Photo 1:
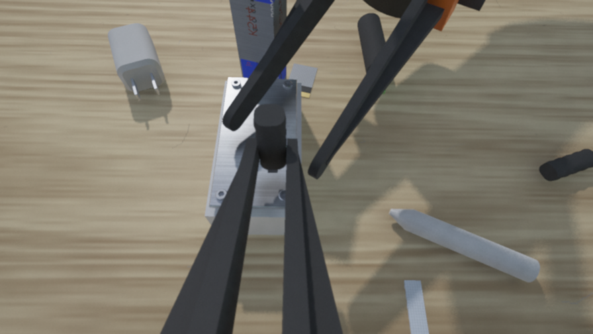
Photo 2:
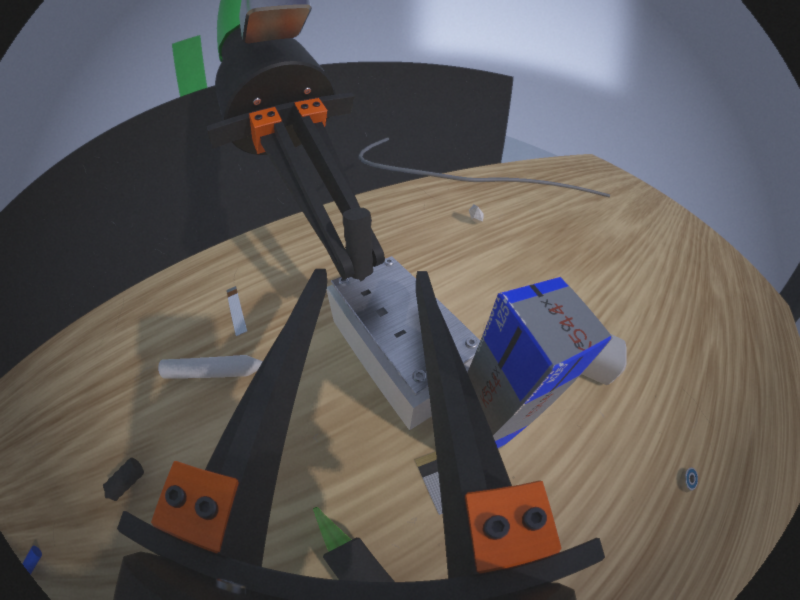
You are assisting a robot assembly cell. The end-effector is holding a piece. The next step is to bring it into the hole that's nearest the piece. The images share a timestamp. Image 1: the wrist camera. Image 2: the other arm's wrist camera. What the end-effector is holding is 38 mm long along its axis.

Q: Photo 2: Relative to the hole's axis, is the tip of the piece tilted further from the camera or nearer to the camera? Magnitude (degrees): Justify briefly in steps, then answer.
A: If it were straight, the piece would be seen about 48° from end-on
It's seen about 48° from end-on
Its tail end leans 48 - 48 = 0°
Final answer: 0°
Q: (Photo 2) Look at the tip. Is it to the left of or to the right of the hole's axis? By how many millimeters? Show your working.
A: Tip at (361, 280), hole at (366, 292)
Gap along the axis ≈ 7.9 mm
Pushed straight in, it lands at (362, 291)
Its miss has a component of 3.3 px to the left
Scale that way ≈ 1.89 px/mm
Offset = 3.3 / 1.89 = 1.7 mm
Final answer: 1.7 mm left
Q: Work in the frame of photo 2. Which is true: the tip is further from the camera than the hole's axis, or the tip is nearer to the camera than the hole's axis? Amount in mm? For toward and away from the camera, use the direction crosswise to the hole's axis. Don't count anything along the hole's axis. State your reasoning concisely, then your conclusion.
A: Photo 2: tip at (361, 280), hole at (366, 292)
Photo 1: tip at (274, 165), hole at (272, 169)
Let g be the gap along the axis, d the offset away from photo 2's camera, and s the offset to the right in photo 2
s ≈ -1.7 mm
In photo 2 it looks 6.7 mm out along the axis: 0.72 g + 0.7 d + 0.01 s = 6.7
In photo 1 it looks 1.8 mm out along the axis: 0.46 g - 0.75 d + 0.47 s = 1.8
Solving: g = 8.0 mm, d = 1.4 mm
Final answer: 1.4 mm further
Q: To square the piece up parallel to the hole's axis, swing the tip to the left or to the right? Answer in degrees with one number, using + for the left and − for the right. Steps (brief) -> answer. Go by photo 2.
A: Tip at (361, 280)
30 mm back along its center line: (357, 230)
If it were straight, that would be at (356, 230)
The difference has a component of 1.0 px to the right
At about 2.25 px/mm, that's 1.0 / 2.25 = 0.4 mm
Its tail end leans asin(0.4 / 30) = 1° that way, so its tip points to the left
Final answer: -1
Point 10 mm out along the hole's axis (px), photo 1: (272, 159)
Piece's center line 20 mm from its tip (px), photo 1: (271, 142)
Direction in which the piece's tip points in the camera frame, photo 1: [-0.02, 0.48, 0.88]
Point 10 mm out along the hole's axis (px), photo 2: (364, 278)
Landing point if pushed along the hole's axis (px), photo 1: (274, 173)
